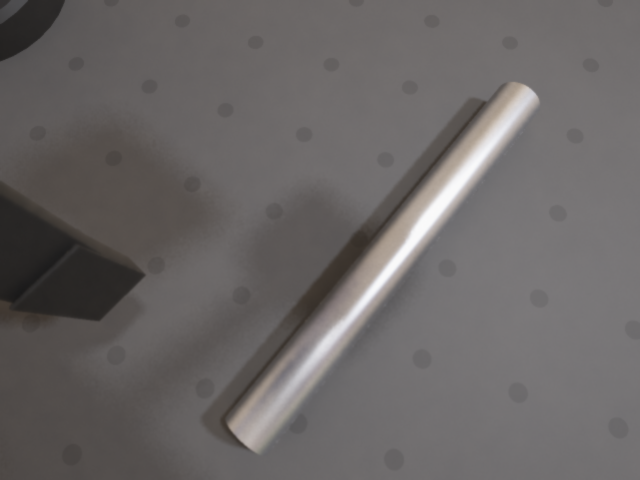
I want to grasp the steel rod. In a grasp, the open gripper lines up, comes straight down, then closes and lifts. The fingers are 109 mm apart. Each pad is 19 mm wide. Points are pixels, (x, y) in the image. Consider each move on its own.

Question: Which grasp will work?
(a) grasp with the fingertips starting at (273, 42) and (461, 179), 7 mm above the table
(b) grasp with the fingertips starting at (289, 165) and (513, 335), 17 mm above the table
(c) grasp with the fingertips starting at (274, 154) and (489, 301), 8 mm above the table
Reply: (c)

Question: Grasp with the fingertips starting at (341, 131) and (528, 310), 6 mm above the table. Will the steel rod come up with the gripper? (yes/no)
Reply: yes

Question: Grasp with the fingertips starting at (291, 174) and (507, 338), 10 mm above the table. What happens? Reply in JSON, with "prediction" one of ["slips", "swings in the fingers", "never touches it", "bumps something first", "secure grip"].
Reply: {"prediction": "secure grip"}

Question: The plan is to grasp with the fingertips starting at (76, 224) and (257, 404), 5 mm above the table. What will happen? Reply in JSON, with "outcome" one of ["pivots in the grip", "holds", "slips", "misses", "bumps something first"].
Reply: {"outcome": "bumps something first"}

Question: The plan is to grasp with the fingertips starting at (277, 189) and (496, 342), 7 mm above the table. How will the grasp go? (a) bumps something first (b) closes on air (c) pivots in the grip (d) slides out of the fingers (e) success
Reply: e
